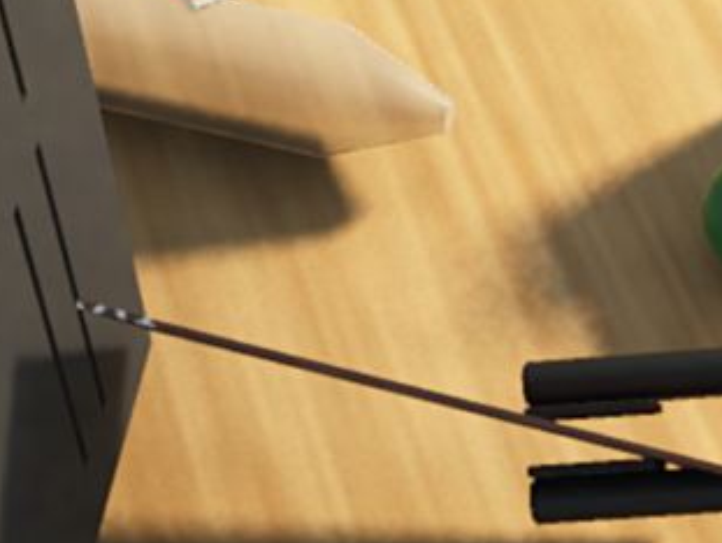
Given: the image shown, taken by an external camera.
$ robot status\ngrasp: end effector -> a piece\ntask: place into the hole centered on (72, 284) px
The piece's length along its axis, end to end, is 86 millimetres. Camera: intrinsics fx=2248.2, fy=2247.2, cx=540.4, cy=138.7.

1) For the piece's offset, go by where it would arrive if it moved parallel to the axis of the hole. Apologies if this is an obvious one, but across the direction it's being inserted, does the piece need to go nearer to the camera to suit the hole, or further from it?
nearer
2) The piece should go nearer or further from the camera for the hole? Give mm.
Nearer, 4.9 mm.
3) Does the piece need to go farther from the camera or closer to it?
Closer to the camera, by 4.9 mm.
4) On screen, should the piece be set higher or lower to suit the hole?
higher
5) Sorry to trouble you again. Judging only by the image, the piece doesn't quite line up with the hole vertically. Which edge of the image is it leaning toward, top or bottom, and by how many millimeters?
Bottom, 3.8 mm
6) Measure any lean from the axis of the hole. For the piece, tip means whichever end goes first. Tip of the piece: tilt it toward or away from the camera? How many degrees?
Away, 4°
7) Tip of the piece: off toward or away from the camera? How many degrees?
Toward, 4°
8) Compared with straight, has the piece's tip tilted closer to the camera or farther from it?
Closer to the camera.
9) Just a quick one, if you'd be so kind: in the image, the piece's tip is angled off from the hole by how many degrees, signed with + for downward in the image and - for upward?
-10°
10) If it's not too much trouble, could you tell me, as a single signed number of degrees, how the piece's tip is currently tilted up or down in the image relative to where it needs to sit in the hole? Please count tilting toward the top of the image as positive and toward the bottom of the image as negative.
+10°
